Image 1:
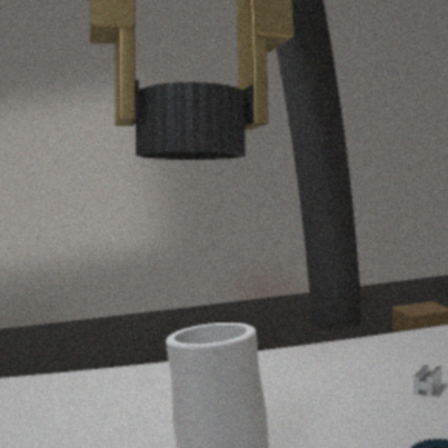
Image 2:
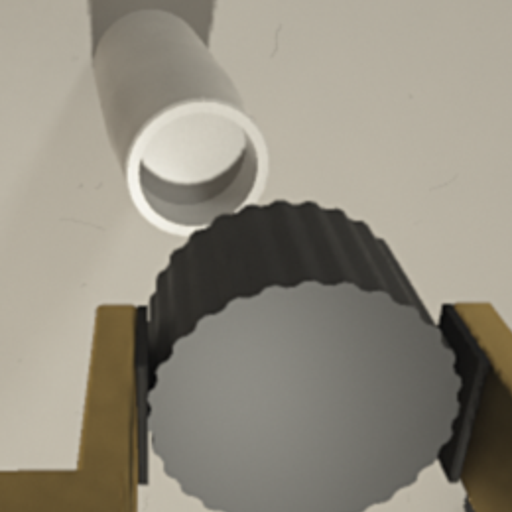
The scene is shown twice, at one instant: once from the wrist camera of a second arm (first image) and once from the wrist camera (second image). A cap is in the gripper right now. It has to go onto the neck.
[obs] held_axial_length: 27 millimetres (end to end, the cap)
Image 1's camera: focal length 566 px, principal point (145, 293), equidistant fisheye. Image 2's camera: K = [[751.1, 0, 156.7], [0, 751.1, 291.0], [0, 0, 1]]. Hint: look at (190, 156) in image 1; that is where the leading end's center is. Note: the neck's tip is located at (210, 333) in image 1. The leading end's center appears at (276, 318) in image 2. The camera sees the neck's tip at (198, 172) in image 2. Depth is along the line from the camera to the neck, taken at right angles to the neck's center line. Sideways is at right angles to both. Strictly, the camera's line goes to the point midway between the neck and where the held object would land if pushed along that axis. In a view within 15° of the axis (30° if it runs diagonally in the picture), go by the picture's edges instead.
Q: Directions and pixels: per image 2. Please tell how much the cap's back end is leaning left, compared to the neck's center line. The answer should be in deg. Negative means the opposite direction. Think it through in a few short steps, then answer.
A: Leading end at (276, 318)
20 mm back along its center line: (294, 387)
If it were straight, that would be at (310, 388)
The difference has a component of 14.0 px left
At about 6.48 px/mm, that's 14.0 / 6.48 = 2.2 mm
Its back end leans asin(2.2 / 20) = 6° that way, so its leading end points right
So: +6
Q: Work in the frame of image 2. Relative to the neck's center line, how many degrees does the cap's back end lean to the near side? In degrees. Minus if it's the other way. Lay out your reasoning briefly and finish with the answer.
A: Leading end at (276, 318)
20 mm back along its center line: (294, 387)
If it were straight, that would be at (310, 388)
The difference has a component of 7.0 px to the near side
At about 4.82 px/mm, that's 7.0 / 4.82 = 1.5 mm
Its back end leans asin(1.5 / 20) = 4° that way, so its leading end points to the far side
So: +4
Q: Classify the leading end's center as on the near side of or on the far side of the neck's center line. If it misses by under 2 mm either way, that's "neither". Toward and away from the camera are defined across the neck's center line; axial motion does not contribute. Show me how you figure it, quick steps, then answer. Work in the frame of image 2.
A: Image 2: leading end at (276, 318), neck at (198, 172)
Image 1: leading end at (190, 156), neck at (210, 333)
Let g be the gap along the axis, d the offset away from image 2's camera, and s the offset to the right in image 2
s ≈ 1.3 mm
In image 2 it looks 29.4 mm out along the axis: 0.42 g + 0.91 d - 0.01 s = 29.4
In image 1 it looks 74.2 mm out along the axis: 0.97 g + 0.19 d - 0.15 s = 74.2
Solving: g = 77.4 mm, d = -3.4 mm
So: near side
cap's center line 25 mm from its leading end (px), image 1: (190, 97)
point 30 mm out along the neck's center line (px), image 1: (202, 266)
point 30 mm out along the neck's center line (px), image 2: (221, 220)
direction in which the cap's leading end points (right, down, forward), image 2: [-0.01, -0.50, 0.86]
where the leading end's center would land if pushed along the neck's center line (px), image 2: (198, 159)
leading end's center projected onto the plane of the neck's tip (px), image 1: (213, 335)
